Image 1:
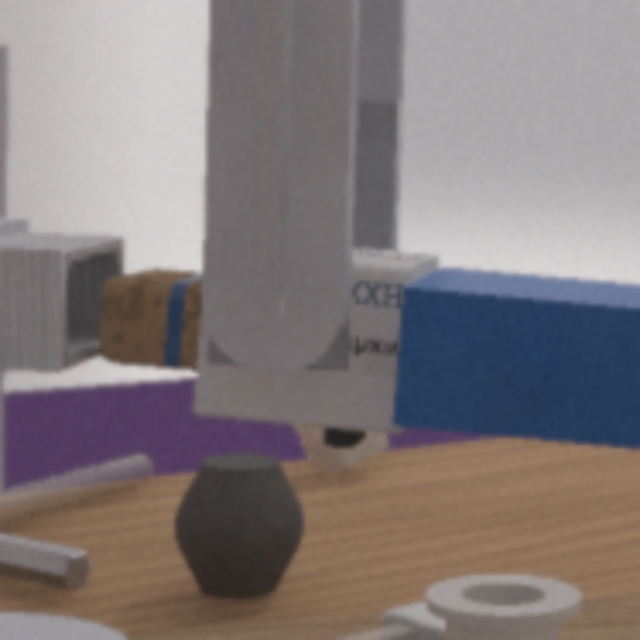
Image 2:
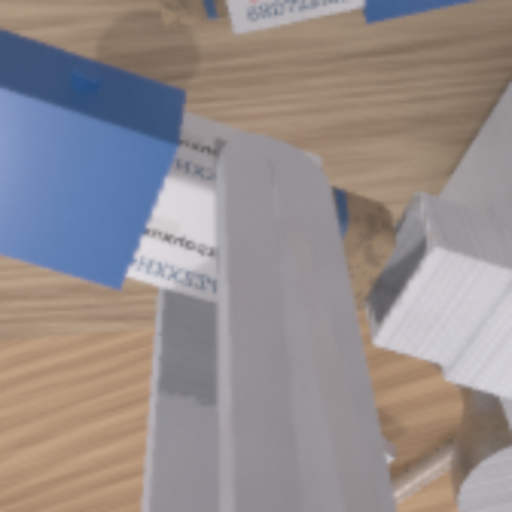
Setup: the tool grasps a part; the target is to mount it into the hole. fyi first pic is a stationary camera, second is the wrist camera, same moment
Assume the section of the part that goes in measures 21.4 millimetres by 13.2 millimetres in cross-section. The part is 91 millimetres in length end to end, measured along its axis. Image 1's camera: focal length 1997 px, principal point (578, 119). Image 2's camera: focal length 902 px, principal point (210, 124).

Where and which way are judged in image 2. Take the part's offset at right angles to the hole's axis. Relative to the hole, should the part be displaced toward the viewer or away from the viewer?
Toward the viewer

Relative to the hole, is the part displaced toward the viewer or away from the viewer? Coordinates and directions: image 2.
Away from the viewer

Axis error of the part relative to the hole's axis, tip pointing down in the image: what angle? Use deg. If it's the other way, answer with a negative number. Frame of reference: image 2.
0.7

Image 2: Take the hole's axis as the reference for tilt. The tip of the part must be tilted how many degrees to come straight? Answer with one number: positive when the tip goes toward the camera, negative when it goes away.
-3.4°
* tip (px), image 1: (121, 313)
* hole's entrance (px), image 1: (95, 301)
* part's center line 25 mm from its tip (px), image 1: (281, 328)
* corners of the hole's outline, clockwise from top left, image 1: (69, 263), (121, 250), (120, 337), (67, 356)
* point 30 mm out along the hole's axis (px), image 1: (287, 308)
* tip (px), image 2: (372, 260)
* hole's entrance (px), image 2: (393, 266)
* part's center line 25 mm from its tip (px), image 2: (256, 223)
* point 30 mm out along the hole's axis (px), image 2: (254, 224)
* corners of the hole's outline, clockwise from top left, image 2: (412, 203), (428, 247), (374, 329), (363, 282)
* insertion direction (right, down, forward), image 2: [0.93, 0.30, 0.20]
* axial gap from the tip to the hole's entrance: 3.6 mm
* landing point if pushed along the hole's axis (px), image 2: (388, 265)
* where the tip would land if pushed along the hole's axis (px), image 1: (98, 312)

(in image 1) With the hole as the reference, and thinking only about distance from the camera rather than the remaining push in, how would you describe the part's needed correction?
Closer to the camera

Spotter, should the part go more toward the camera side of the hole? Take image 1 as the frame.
Yes

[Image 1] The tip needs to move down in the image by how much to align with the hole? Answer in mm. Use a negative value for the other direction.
-1.6

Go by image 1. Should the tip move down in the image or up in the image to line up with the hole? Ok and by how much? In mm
1.6 mm up
